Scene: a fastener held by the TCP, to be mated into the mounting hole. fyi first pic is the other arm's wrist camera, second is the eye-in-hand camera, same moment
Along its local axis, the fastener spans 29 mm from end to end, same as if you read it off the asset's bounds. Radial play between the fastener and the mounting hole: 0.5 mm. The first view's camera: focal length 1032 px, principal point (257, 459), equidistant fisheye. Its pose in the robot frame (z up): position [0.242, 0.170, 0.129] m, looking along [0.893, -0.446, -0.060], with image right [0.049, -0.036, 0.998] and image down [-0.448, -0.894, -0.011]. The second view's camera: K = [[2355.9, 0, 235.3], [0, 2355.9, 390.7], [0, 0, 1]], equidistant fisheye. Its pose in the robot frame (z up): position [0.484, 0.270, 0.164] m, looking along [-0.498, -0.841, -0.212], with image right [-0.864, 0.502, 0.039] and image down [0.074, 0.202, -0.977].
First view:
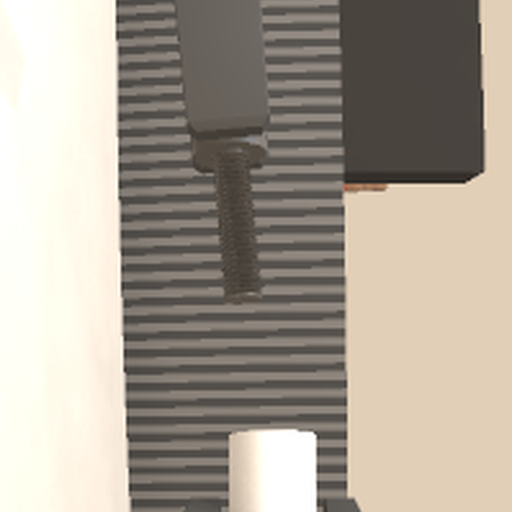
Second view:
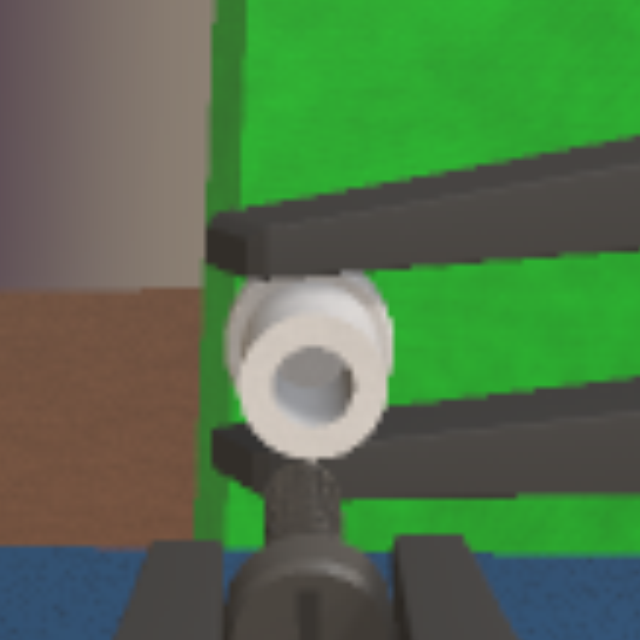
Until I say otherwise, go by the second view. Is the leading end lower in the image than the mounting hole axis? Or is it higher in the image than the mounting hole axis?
Lower
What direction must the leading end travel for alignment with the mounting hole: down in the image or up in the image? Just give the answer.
Up
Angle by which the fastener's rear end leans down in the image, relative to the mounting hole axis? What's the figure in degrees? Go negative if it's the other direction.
5
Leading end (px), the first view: (243, 300)
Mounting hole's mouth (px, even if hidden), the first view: (272, 434)
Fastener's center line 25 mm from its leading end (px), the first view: (229, 146)
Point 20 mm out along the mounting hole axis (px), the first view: (272, 301)
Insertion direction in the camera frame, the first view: [0.00, 1.00, -0.08]
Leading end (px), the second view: (301, 496)
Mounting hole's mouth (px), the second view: (313, 387)
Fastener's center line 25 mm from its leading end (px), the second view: (308, 622)
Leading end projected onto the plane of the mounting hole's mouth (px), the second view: (298, 436)
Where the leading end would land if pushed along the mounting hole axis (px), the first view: (243, 435)
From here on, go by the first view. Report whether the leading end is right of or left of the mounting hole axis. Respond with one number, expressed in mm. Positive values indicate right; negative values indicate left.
-4.3
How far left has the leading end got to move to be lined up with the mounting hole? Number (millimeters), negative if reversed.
-4.3
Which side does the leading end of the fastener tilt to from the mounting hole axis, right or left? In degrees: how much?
Right, 5°
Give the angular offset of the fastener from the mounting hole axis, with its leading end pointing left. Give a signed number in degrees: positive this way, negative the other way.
-5
